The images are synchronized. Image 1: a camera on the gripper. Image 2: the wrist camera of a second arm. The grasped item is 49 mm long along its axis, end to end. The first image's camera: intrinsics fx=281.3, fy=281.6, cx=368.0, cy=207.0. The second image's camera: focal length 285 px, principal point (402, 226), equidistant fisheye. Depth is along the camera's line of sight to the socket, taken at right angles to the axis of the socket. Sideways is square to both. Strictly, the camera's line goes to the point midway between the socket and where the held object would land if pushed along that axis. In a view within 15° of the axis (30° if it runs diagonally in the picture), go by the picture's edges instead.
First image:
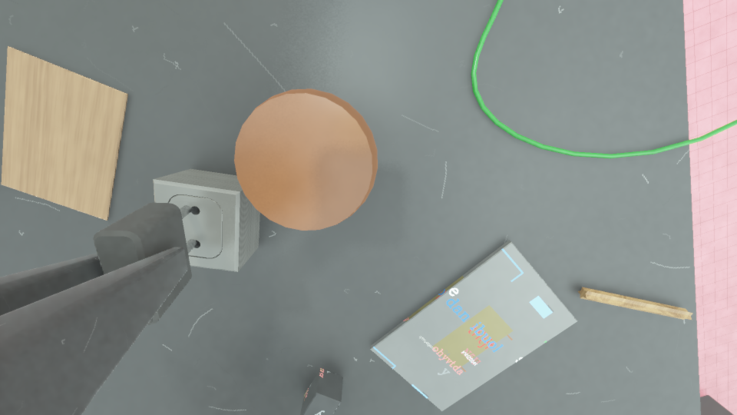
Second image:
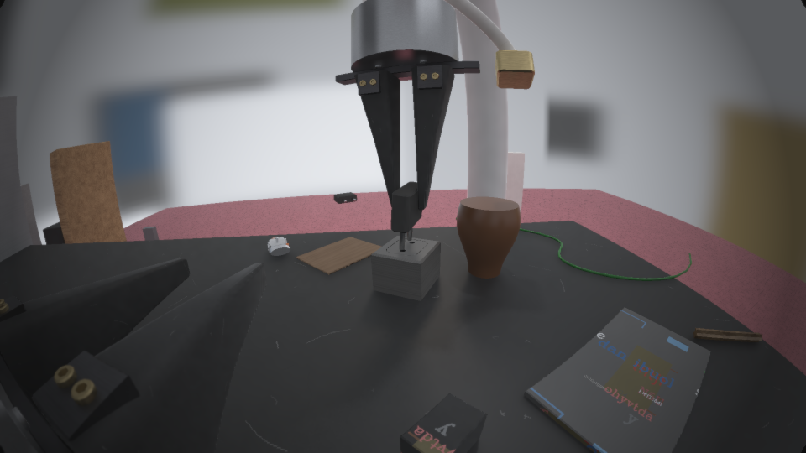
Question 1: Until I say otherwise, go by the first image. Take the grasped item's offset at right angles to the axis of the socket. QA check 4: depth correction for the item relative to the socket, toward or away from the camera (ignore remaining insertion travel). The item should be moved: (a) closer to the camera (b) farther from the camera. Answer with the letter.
a
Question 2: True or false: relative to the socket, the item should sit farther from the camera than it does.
False
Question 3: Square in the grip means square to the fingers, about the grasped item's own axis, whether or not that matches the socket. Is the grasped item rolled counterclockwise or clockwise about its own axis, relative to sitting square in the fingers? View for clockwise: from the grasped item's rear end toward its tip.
clockwise
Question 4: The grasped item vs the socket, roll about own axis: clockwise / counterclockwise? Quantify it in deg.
5.0° counterclockwise
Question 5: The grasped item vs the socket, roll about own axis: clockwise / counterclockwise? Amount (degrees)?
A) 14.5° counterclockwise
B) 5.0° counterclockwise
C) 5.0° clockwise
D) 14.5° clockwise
B
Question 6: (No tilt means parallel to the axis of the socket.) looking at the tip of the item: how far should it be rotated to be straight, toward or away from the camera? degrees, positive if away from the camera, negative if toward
-2.9°
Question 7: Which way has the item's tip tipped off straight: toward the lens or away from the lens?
Away from the lens, by 2.9°.
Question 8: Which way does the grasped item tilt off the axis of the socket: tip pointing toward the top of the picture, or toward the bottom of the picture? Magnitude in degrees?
6.3° up
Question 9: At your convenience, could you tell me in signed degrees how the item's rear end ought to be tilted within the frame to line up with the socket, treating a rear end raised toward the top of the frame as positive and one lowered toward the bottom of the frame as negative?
+6.3°
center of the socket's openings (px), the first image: (195, 227)
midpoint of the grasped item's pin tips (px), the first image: (190, 226)
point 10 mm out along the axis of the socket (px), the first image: (183, 235)
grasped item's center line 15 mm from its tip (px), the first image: (175, 239)
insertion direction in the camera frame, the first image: [-0.02, -0.29, 0.96]
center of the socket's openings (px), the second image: (407, 246)
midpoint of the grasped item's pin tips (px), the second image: (405, 244)
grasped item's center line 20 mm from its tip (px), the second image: (407, 222)
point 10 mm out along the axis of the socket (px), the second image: (407, 235)
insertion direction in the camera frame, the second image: [0.02, 0.95, 0.31]
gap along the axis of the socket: 1 mm
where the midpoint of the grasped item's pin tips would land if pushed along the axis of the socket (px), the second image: (405, 245)
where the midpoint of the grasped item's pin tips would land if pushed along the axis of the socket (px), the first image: (191, 225)
